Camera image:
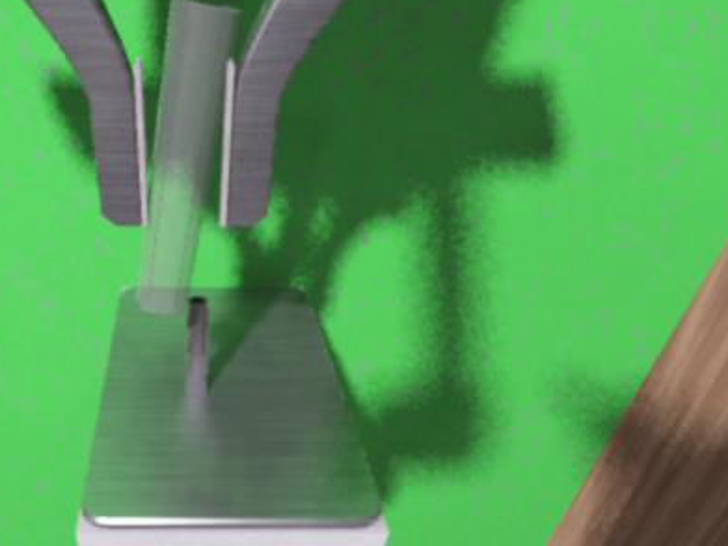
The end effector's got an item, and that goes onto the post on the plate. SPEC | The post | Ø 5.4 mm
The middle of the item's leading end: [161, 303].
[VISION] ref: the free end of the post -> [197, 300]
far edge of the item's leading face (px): [162, 292]
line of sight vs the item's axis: 65 degrees
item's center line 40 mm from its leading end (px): [199, 49]
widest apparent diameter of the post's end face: 19 px
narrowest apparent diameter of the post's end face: 8 px
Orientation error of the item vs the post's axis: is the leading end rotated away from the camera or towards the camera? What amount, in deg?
away, 1 degree
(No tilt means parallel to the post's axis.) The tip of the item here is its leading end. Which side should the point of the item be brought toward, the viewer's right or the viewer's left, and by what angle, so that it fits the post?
The viewer's right, 10°
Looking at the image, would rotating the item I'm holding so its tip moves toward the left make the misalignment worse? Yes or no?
Yes
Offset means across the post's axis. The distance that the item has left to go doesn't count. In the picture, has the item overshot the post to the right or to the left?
It has overshot to the left.
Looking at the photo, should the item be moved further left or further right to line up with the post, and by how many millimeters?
Further right, 7.6 mm
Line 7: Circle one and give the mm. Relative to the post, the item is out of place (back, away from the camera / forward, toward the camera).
Forward, toward the camera, 8.3 mm
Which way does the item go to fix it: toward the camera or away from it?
Away from the camera, 8.3 mm.
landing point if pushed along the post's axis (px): [161, 317]
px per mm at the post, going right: 4.6
